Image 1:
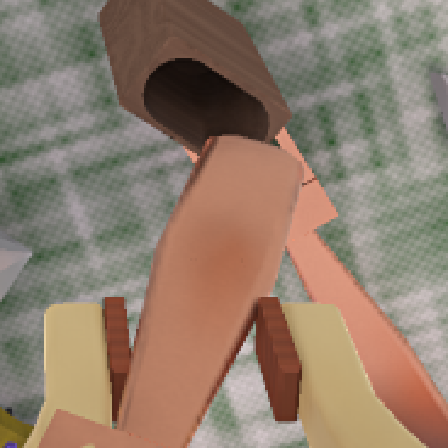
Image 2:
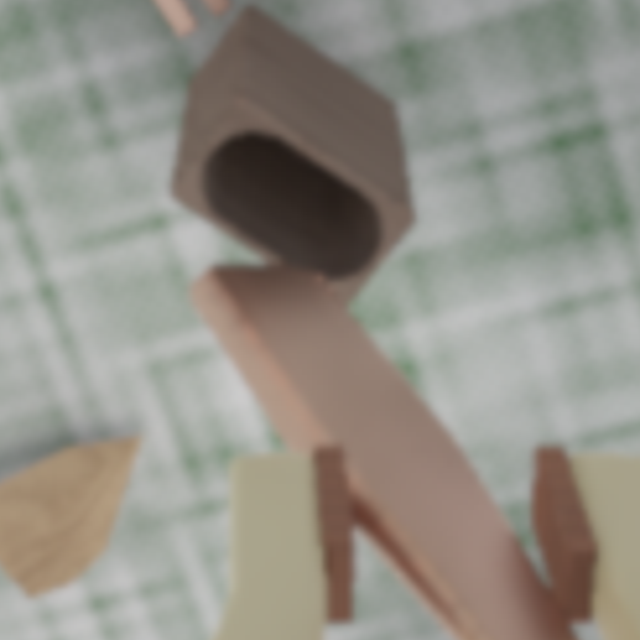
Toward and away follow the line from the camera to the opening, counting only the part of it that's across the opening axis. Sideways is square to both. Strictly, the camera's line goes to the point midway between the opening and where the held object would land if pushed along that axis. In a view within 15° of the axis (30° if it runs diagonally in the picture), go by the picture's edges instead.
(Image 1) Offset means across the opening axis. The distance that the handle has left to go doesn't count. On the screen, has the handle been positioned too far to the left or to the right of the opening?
It has been positioned too far to the right.
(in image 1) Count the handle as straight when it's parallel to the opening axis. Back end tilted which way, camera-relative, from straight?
Toward the camera.
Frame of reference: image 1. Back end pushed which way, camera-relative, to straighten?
Away from the camera.
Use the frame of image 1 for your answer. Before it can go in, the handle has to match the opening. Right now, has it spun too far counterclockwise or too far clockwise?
counterclockwise
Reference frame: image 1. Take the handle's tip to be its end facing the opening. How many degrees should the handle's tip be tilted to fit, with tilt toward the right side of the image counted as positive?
-17.6°
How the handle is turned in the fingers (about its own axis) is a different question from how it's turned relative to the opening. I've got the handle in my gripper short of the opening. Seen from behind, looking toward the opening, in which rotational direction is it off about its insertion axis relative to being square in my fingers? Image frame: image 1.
Clockwise
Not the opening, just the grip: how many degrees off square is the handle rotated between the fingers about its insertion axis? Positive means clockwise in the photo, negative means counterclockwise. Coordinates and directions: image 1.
9.9°
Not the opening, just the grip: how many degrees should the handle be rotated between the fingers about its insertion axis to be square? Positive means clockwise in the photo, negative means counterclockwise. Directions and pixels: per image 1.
-9.9°
